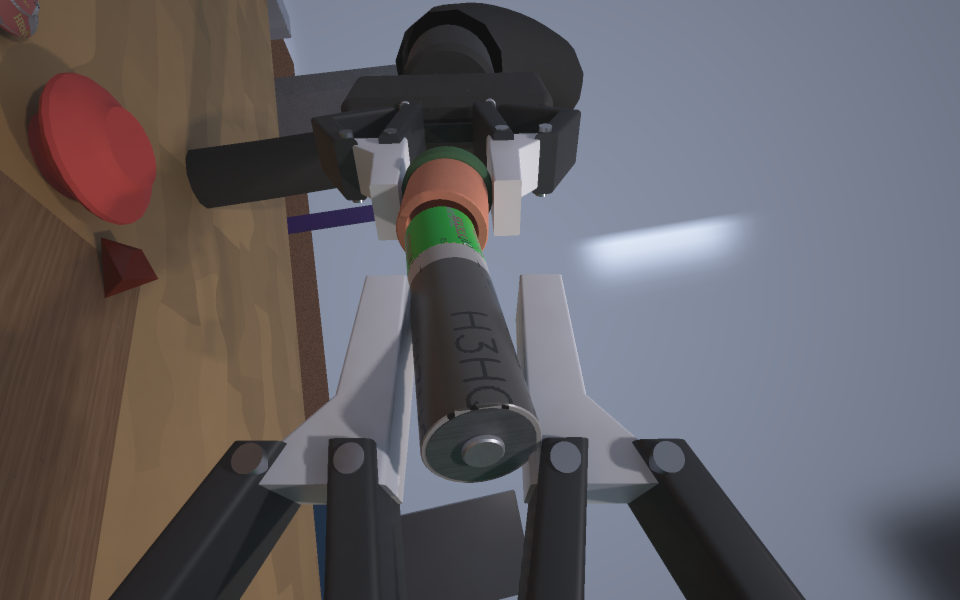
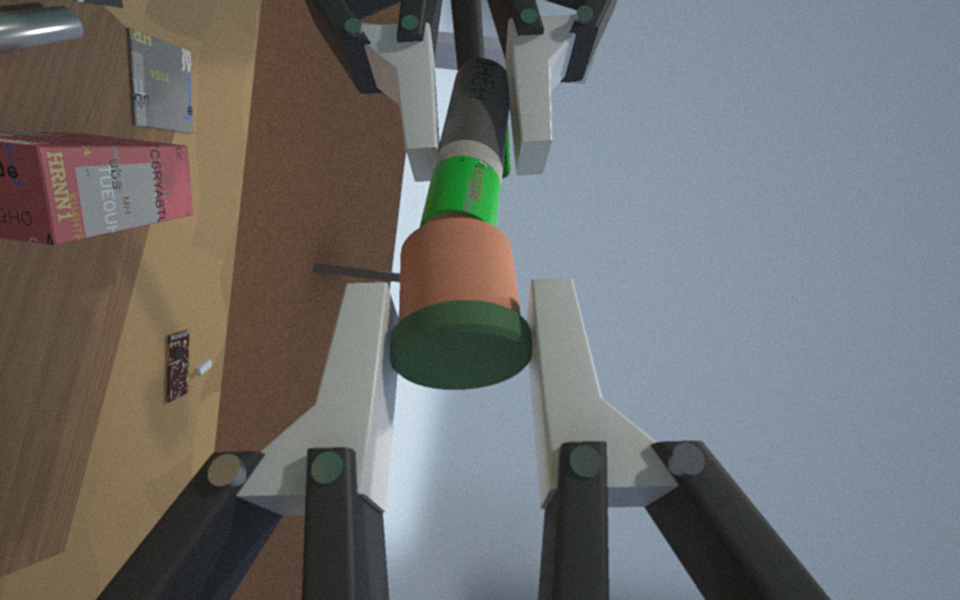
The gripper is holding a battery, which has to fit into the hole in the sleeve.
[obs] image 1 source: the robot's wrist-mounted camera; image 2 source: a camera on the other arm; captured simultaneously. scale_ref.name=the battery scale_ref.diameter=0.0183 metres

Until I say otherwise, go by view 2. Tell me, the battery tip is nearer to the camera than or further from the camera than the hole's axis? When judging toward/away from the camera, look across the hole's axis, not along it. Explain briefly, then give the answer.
View 2: tip at [456, 238], hole at [456, 254]
View 1: tip at [440, 238], hole at [442, 232]
Let g be the gap along the axis, d the offset away from view 2's camera, and s the offset to the right in view 2
s ≈ 0.2 mm
In view 2 it looks 3.8 mm out along the axis: 0.79 g - 0.62 d = 3.8
In view 1 it looks 1.6 mm out along the axis: 0.51 g - 0.84 d - 0.18 s = 1.6
Solving: g = 6.3 mm, d = 1.9 mm
Final answer: further
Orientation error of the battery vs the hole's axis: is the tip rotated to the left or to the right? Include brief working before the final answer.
Tip at [456, 238]
50 mm back along its center line: [478, 113]
If it were straight, that would be at [448, 107]
The difference has a component of 29.0 px to the right
At about 3.37 px/mm, that's 29.0 / 3.37 = 8.6 mm
Its tail end leans asin(8.6 / 50) = 10° that way, so its tip points to the left
Final answer: left
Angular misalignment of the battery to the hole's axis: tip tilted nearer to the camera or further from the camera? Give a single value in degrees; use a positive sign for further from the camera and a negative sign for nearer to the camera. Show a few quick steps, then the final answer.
Tip at [456, 238]
50 mm back along its center line: [478, 113]
If it were straight, that would be at [448, 107]
The difference has a component of 5.6 px further from the camera
At about 2.94 px/mm, that's 5.6 / 2.94 = 1.9 mm
Its tail end leans asin(1.9 / 50) = 2° that way, so its tip points nearer to the camera
Final answer: -2
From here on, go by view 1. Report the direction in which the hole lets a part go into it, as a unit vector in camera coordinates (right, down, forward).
[0.00, -0.62, 0.79]
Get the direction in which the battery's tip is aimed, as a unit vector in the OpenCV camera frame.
[-0.17, -0.57, 0.80]
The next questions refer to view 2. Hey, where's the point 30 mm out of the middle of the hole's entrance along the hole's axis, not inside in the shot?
[451, 163]
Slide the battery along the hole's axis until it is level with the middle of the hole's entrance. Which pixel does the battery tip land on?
[457, 259]
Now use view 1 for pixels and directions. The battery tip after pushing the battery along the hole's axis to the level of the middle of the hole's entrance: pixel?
[442, 226]
